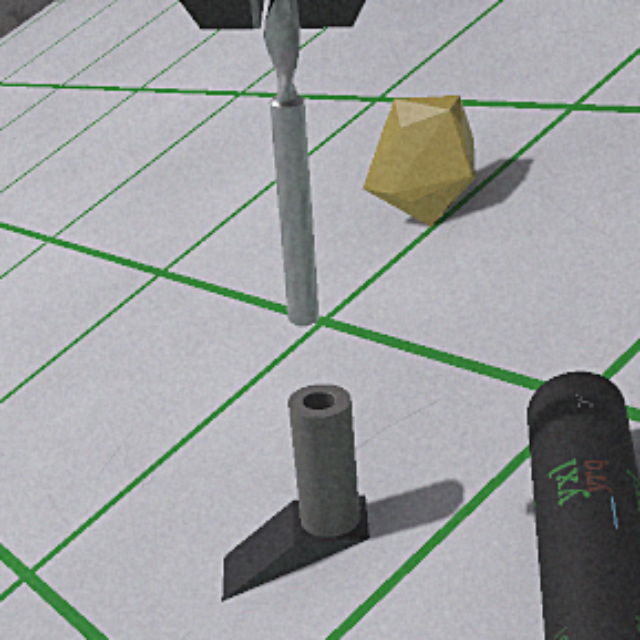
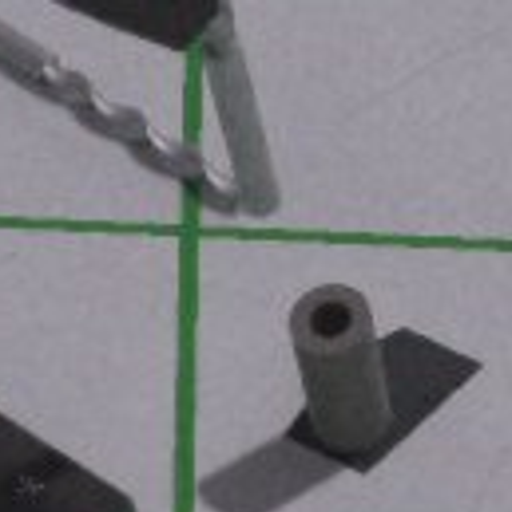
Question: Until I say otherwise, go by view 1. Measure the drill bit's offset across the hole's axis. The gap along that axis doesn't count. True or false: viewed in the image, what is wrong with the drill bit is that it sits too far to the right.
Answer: False
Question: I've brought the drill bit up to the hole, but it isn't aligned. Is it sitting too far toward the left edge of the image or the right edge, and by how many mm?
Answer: The left edge, 1 mm
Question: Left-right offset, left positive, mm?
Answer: 1 mm
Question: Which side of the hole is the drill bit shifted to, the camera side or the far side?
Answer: The camera side, 5 mm.
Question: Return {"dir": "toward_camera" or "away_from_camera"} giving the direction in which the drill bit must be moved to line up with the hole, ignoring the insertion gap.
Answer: {"dir": "away_from_camera"}
